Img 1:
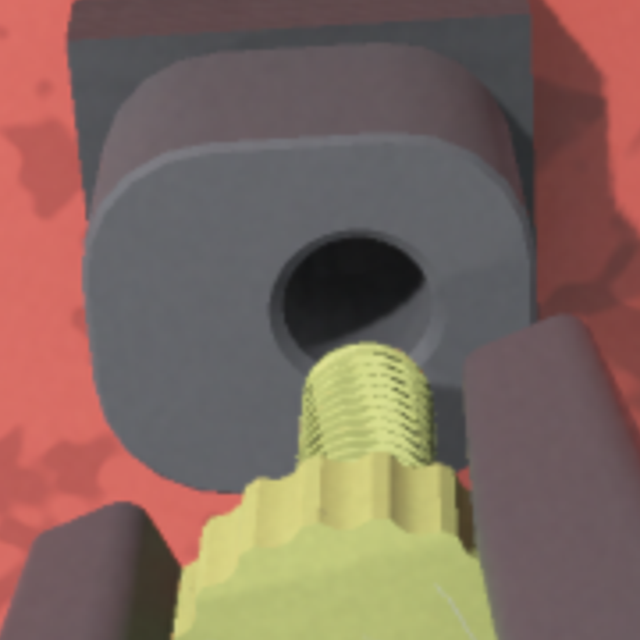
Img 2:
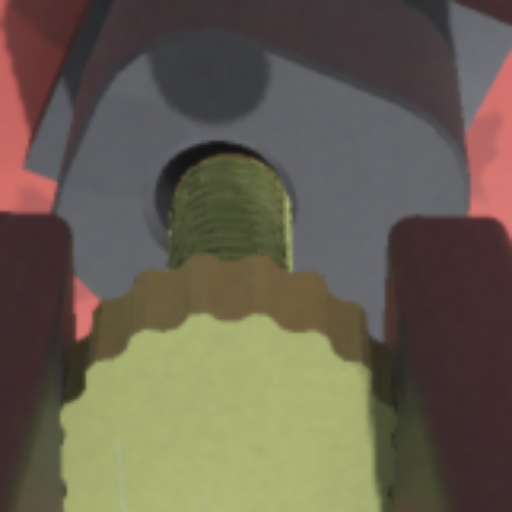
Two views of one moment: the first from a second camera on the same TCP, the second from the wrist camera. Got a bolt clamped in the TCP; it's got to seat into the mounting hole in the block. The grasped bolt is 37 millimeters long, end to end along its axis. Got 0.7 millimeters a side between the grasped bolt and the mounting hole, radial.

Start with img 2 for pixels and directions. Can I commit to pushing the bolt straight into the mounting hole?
Not yet. Swing the bolt's rear end 2 deg left, pivoting on its tip. Shift the bolt 1 mm left and 4 mm away from the camera. Then push it straight in.
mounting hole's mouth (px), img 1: (357, 311)
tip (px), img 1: (367, 399)
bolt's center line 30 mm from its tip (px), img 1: (365, 624)
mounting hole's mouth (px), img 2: (219, 205)
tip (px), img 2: (230, 204)
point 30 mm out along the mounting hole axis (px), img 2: (200, 402)
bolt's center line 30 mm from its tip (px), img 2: (228, 407)
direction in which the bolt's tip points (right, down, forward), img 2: [0.00, -0.49, 0.87]
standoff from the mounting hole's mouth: 7 mm
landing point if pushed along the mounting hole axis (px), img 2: (233, 165)
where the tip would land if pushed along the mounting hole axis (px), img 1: (365, 359)
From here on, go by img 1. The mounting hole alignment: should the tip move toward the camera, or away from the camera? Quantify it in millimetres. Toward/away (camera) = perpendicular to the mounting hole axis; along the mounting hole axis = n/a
toward, 4 mm
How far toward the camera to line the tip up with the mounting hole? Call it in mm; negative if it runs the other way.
4
